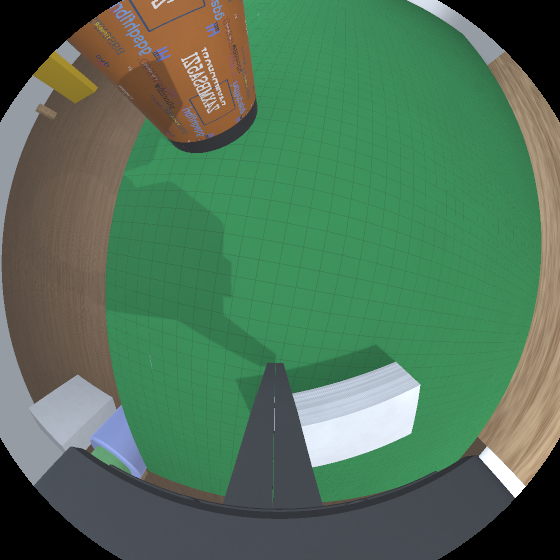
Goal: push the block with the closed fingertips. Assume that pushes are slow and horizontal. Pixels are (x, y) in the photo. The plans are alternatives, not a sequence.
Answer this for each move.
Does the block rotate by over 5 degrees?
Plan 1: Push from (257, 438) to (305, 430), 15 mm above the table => No.
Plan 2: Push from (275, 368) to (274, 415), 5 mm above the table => Yes.
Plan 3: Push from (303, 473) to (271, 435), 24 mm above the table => Yes.
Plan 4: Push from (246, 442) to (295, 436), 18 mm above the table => No.
